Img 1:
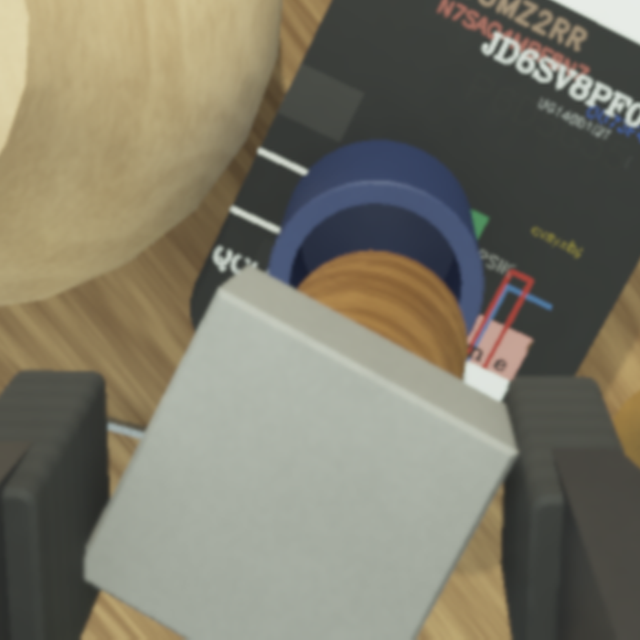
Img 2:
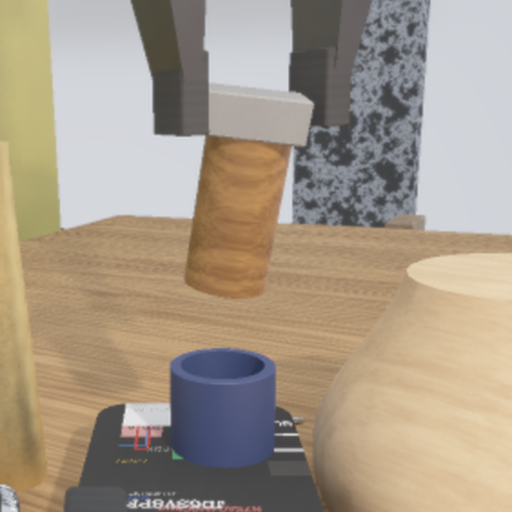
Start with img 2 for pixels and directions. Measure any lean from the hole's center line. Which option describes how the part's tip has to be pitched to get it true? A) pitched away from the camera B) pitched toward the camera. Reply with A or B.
B
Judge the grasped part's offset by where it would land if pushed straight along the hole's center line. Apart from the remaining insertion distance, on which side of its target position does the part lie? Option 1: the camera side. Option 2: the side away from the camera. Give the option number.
1
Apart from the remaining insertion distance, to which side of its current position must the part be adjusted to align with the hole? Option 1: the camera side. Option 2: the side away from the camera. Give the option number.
2
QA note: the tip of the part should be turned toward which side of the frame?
Right
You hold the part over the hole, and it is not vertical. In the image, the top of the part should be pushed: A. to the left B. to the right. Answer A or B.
A
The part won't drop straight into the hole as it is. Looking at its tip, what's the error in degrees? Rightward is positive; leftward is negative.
-9°
